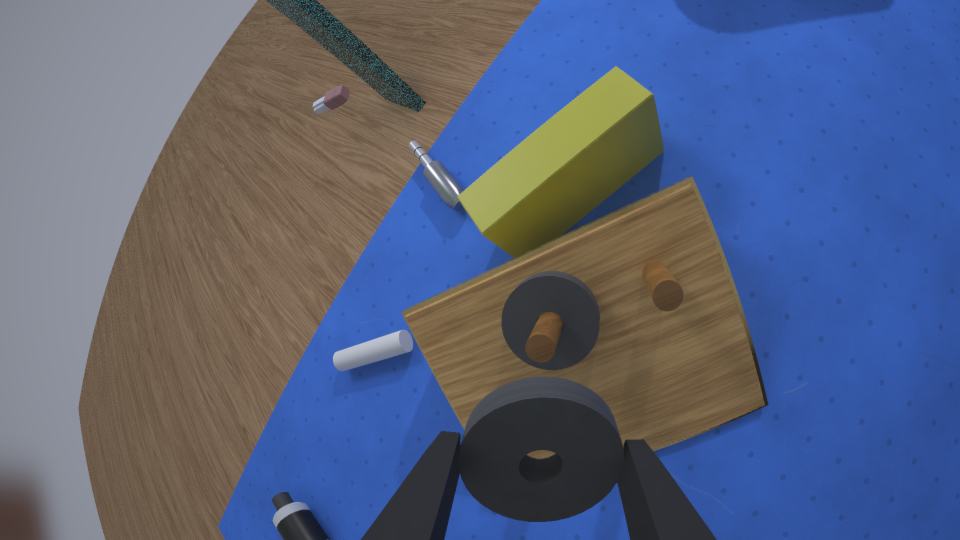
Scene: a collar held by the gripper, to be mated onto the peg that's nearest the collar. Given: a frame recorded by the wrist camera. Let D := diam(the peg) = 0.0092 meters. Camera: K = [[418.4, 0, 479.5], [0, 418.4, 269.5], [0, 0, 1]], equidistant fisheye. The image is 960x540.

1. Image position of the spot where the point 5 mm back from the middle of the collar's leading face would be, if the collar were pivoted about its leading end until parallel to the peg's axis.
(537, 455)
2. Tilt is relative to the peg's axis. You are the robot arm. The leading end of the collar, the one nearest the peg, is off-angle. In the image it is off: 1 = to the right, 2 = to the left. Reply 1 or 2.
2
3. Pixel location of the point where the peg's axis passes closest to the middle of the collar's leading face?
(515, 408)
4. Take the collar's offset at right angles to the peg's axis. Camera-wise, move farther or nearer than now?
Nearer
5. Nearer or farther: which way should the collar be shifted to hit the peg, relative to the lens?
Nearer
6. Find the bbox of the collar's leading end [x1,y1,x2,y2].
[464, 375, 616, 496]
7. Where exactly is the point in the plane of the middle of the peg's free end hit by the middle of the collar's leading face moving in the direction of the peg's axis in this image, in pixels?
(559, 375)
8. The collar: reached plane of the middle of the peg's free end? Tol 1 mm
No
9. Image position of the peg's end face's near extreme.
(544, 335)
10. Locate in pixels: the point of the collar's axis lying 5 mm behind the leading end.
(541, 455)
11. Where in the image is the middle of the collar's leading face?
(540, 442)
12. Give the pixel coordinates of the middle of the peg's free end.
(540, 348)
